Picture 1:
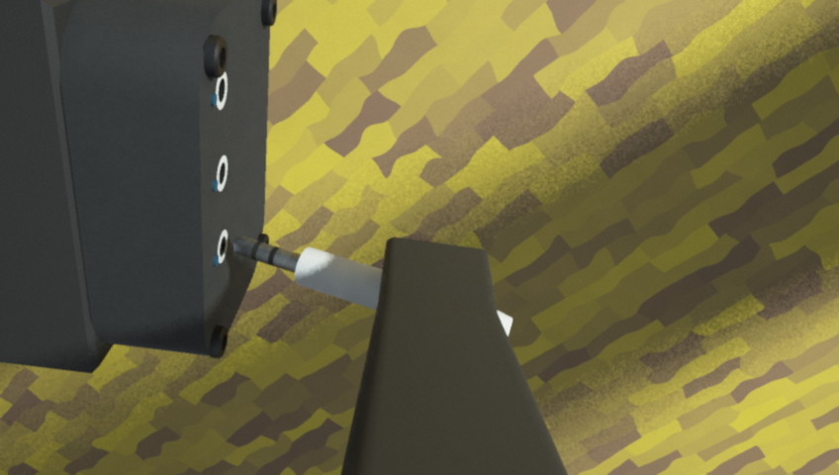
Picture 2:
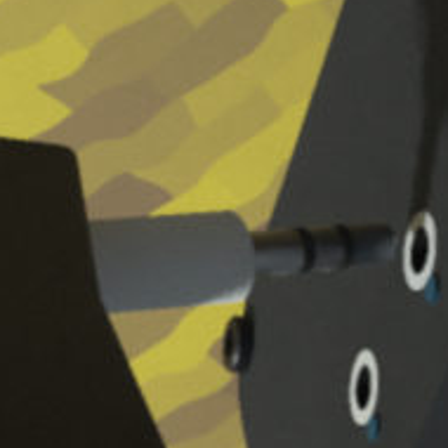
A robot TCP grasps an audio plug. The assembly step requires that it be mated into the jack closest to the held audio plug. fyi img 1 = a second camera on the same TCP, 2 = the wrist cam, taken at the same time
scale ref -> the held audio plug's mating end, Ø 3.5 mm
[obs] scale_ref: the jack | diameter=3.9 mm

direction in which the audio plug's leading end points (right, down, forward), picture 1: [-0.94, -0.27, 0.22]
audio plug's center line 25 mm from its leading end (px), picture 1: (360, 283)
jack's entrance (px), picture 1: (222, 246)
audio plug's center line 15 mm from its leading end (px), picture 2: (219, 256)
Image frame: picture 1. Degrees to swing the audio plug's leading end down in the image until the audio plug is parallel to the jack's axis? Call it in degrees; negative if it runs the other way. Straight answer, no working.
9.3
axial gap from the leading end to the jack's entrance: 2.2 mm
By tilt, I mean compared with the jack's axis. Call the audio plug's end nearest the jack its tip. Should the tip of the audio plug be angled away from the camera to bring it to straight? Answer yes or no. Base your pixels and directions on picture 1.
no
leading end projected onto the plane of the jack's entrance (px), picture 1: (223, 242)
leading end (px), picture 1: (236, 243)
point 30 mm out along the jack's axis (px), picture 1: (384, 268)
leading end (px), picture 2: (388, 242)
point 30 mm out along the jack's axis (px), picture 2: (45, 200)
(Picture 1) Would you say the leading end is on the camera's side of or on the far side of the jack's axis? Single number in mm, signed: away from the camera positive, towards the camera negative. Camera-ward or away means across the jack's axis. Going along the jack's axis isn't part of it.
0.6
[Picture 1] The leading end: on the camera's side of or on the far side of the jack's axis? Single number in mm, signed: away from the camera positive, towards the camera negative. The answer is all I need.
0.6
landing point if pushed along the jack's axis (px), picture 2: (415, 246)
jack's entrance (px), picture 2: (420, 250)
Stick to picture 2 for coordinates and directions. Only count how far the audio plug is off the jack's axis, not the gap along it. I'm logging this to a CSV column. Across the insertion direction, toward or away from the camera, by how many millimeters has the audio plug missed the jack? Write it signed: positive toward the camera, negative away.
-0.9
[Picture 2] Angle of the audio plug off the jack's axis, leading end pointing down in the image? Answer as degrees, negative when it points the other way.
-10.7
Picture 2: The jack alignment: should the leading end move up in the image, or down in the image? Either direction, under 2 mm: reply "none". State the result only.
none
